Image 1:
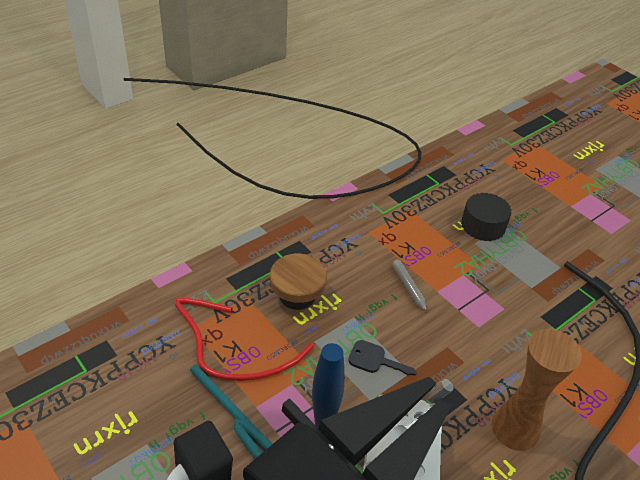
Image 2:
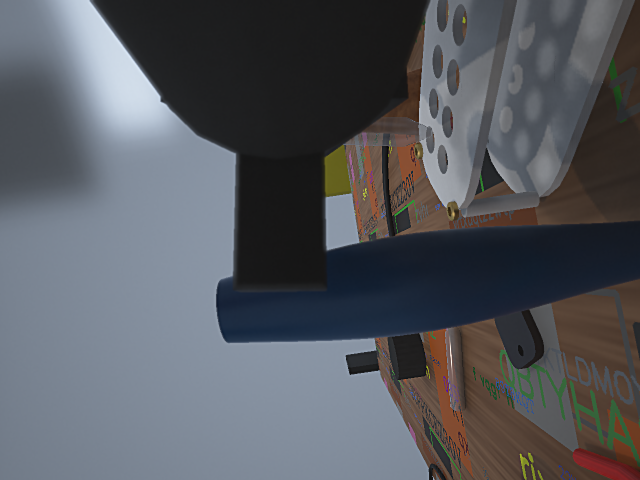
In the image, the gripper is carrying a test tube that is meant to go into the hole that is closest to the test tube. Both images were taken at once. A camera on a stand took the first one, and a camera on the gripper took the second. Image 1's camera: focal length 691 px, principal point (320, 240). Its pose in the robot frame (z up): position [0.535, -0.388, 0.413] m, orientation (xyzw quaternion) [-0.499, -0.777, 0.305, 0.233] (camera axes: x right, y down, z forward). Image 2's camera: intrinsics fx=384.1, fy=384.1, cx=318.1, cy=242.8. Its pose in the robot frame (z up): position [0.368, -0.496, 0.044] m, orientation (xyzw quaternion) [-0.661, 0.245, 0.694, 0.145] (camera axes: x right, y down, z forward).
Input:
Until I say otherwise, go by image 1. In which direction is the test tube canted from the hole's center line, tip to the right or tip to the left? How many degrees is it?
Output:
Left, 24°

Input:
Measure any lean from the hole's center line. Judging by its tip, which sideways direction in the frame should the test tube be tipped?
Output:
Right

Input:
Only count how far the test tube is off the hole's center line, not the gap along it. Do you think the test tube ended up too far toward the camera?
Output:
No
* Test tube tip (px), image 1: (398, 424)
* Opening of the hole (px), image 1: (400, 431)
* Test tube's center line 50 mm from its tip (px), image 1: (443, 388)
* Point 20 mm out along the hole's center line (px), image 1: (404, 415)
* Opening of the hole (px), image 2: (447, 121)
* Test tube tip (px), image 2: (431, 132)
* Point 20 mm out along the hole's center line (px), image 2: (380, 132)
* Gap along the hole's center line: 5 mm
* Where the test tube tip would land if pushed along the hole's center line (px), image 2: (449, 130)
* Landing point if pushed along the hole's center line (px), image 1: (397, 428)
